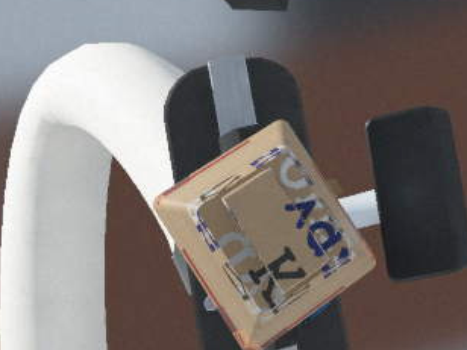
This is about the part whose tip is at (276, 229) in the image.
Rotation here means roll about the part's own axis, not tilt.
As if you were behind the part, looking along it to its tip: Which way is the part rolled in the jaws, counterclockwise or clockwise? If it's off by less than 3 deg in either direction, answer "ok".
Clockwise

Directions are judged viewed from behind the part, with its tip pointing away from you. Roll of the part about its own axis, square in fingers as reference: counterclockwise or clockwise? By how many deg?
21.6 deg clockwise

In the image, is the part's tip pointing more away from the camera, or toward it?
Toward

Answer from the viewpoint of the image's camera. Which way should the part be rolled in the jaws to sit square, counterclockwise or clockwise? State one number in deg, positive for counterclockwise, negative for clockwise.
-21.6
